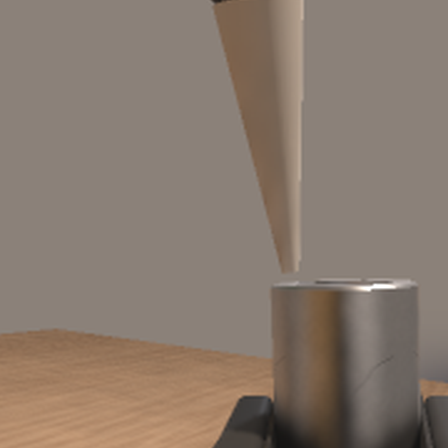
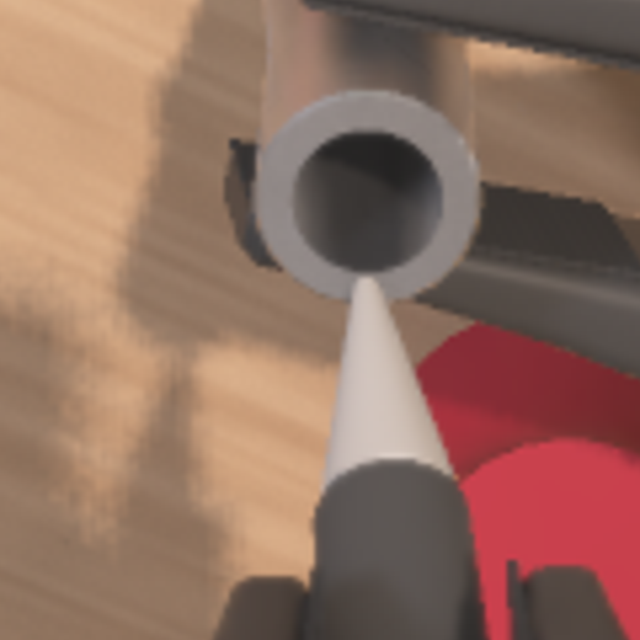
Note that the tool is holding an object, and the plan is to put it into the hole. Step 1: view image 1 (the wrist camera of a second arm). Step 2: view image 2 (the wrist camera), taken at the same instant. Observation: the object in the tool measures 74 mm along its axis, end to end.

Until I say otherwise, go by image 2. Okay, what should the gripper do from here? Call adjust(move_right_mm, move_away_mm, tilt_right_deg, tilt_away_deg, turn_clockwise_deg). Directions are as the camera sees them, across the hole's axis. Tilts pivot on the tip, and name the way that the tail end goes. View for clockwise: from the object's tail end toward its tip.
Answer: adjust(0.1, -6.8, -3, -6, 0)
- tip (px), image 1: (290, 271)
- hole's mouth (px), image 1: (344, 282)
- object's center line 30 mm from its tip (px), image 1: (259, 13)
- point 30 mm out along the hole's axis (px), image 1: (339, 30)
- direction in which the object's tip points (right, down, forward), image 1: [0.11, 0.96, 0.25]
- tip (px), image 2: (366, 288)
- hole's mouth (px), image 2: (367, 202)
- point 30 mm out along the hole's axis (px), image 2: (368, 371)
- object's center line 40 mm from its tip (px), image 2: (399, 590)
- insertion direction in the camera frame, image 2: [0.00, -0.55, 0.83]
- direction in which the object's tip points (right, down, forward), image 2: [-0.06, -0.63, 0.77]
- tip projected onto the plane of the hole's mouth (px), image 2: (366, 280)
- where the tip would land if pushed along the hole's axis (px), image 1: (290, 284)
